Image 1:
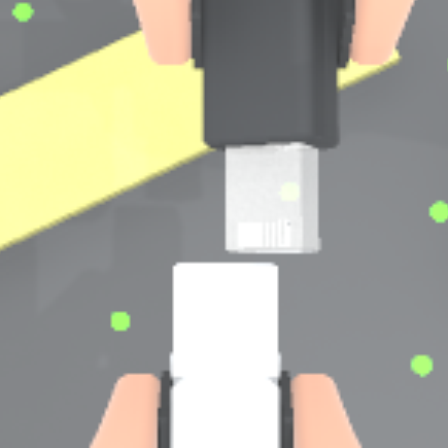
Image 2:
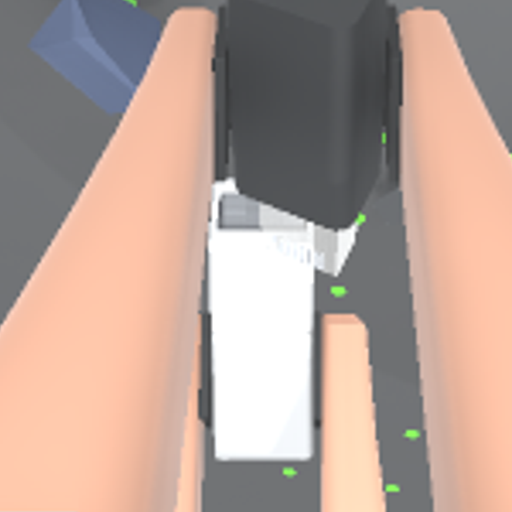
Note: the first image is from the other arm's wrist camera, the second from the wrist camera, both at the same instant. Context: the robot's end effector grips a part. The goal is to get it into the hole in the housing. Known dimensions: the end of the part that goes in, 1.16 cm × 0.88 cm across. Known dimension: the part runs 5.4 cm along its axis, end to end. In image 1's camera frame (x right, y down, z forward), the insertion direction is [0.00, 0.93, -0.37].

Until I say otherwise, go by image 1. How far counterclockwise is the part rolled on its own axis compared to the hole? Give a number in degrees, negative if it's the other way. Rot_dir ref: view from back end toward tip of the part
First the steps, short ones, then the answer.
Across its tip, its midline runs from (235, 252) to (311, 250)
Matched to the hole, that would run from (232, 251) to (313, 251)
So it's rolled about 25° clockwise
Answer: -25

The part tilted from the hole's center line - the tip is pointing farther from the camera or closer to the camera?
Farther

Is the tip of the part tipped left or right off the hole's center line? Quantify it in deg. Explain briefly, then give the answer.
Tip at (272, 251)
30 mm back along its center line: (270, 44)
If it were straight, that would be at (270, 59)
The difference has a component of 0.5 px left
At about 6.76 px/mm, that's 0.5 / 6.76 = 0.1 mm
Its back end leans asin(0.1 / 30) = 0° that way
Answer: 0°

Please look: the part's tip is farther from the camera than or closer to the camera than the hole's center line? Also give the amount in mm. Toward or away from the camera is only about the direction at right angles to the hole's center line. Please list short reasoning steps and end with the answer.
Image 1: tip at (272, 251), hole at (225, 275)
Image 2: tip at (308, 243), hole at (262, 211)
Let g be the gap along the axis, d the offset away from image 1's camera, and s the offset to the right in image 1
s ≈ 6.9 mm
In image 1 it looks 3.4 mm out along the axis: 0.97 g - 0.26 d = 3.4
In image 2 it looks -4.5 mm out along the axis: 0.75 g + 0.66 d - 0.04 s = -4.5
Solving: g = 1.4 mm, d = -8.0 mm
Answer: Closer, 8.0 mm
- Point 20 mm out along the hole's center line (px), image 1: (225, 148)
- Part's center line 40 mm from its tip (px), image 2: (307, 51)
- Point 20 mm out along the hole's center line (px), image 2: (261, 98)
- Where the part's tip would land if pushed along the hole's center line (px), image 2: (308, 250)
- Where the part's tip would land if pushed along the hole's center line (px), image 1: (272, 260)

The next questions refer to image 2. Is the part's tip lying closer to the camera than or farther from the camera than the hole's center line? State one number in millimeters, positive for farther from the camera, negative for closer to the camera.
-8.2

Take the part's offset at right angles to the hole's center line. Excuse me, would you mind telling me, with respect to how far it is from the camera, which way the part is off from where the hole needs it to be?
Too near the camera
